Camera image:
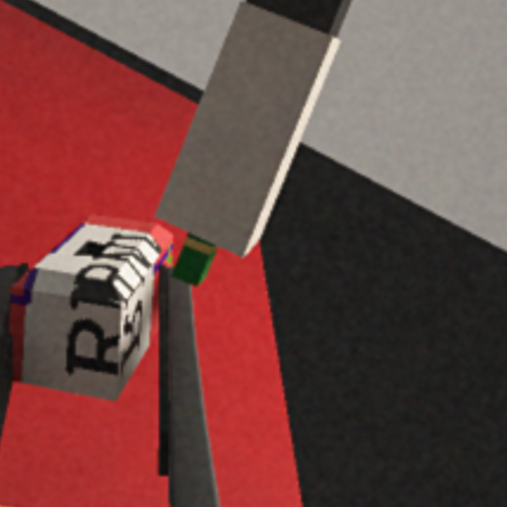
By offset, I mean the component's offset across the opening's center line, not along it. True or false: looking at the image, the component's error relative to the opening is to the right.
True
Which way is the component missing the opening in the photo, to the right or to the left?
It's missing it to the right.
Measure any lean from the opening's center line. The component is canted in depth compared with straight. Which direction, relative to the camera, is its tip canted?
Toward the camera
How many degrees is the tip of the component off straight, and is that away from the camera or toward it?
2.7°, toward the camera
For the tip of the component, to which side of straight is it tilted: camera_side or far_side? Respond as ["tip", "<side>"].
["tip", "camera_side"]
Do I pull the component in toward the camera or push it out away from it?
Push it out away from the camera, 25 mm.
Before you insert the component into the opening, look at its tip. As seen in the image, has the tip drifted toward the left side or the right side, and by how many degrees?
The left side, 17.7 degrees
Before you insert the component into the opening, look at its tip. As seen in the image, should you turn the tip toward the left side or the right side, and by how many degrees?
The right side, 17.7 degrees
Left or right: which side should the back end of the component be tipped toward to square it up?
Left
